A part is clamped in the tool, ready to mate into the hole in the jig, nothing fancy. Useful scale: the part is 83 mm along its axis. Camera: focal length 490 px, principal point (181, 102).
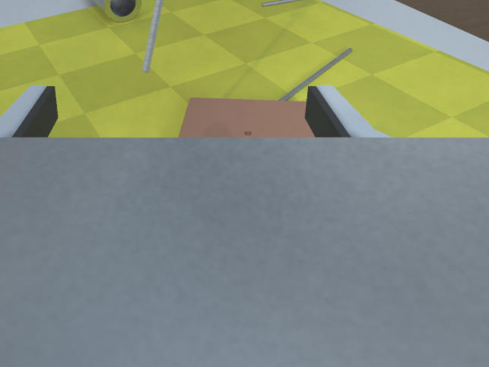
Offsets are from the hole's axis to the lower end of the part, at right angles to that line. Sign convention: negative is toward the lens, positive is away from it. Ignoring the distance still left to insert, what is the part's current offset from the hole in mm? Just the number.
-10.9

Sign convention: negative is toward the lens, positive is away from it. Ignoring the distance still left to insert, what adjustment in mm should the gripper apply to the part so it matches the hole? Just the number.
10.9

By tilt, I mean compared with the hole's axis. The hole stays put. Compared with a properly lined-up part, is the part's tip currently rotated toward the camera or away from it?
The tip is rotated 27° toward the camera.

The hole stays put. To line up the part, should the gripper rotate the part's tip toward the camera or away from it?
Rotate the tip 27° away from the camera.

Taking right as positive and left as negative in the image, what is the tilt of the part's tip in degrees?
-15°

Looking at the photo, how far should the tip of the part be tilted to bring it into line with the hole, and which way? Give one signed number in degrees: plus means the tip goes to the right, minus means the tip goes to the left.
15°

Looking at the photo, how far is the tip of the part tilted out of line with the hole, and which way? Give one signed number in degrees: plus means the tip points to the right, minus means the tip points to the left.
-15°

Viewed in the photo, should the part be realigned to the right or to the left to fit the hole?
Right

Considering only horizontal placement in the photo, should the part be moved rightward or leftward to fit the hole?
It should be moved rightward.

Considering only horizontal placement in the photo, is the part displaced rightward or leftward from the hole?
It's displaced leftward.
